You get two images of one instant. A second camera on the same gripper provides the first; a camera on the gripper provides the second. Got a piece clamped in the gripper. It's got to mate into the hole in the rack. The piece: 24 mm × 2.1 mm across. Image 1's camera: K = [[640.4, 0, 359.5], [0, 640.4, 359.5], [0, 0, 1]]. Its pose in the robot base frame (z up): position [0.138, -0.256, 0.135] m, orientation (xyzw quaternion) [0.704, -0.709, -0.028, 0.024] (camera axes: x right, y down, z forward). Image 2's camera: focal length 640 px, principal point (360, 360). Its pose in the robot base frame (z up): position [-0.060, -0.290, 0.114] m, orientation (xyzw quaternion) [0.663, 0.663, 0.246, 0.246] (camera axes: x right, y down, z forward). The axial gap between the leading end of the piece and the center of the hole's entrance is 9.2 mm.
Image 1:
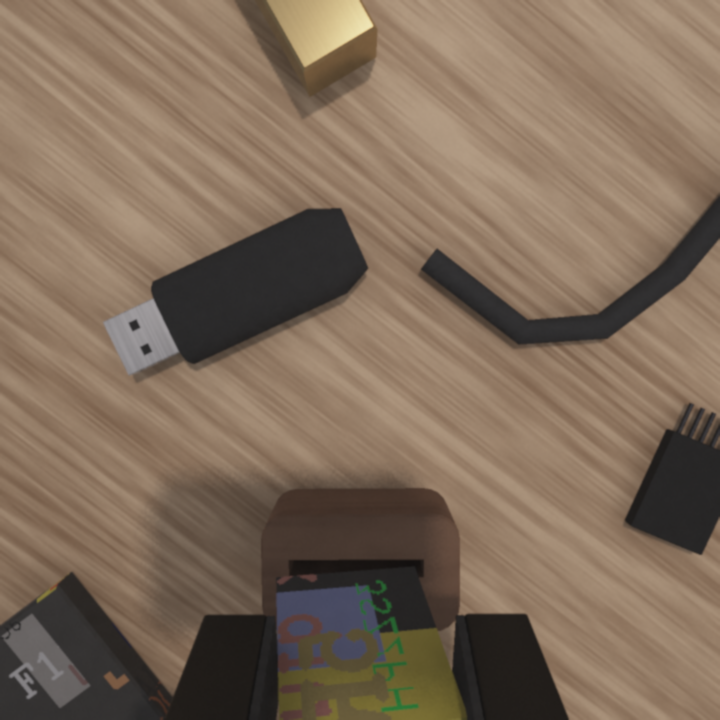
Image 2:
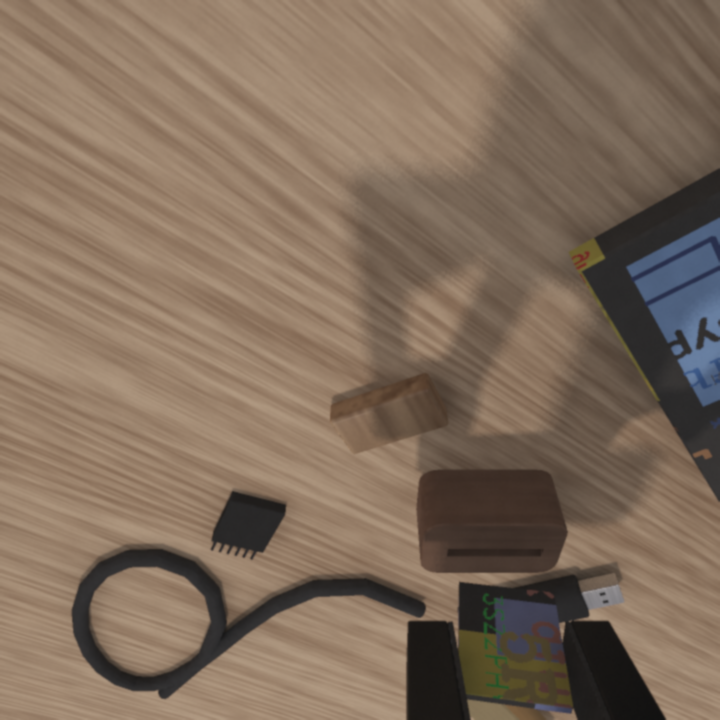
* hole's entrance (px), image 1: (356, 568)
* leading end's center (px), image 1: (346, 576)
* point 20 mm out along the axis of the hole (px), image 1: (354, 619)
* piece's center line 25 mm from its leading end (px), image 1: (367, 691)
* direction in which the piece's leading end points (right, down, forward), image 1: [-0.14, -0.31, 0.94]
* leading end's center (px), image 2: (505, 589)
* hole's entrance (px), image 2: (494, 552)
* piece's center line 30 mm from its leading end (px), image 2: (514, 694)
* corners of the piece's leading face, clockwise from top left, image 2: (459, 581), (553, 592), (552, 598), (458, 586)
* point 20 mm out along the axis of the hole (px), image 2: (508, 625)
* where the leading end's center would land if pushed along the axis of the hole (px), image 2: (499, 557)
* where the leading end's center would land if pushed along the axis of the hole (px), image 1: (347, 556)
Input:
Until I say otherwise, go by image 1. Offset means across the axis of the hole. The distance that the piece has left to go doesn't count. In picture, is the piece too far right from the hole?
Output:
No
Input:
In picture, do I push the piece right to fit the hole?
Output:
Yes
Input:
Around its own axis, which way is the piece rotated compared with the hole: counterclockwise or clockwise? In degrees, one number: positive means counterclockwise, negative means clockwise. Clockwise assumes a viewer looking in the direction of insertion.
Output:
0
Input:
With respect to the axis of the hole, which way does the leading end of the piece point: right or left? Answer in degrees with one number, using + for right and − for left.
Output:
-9
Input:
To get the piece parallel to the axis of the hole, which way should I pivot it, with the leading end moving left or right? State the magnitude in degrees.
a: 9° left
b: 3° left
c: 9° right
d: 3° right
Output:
c
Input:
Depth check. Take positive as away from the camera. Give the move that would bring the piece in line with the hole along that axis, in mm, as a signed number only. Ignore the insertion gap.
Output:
+2.3
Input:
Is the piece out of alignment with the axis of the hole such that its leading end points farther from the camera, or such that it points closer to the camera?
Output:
closer
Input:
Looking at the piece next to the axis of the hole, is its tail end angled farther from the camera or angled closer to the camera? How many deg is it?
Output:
farther, 14°
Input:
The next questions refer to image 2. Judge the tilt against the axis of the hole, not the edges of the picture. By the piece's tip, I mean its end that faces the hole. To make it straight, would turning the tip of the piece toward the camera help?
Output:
Yes
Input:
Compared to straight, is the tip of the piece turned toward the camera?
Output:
No
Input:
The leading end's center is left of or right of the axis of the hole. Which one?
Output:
right
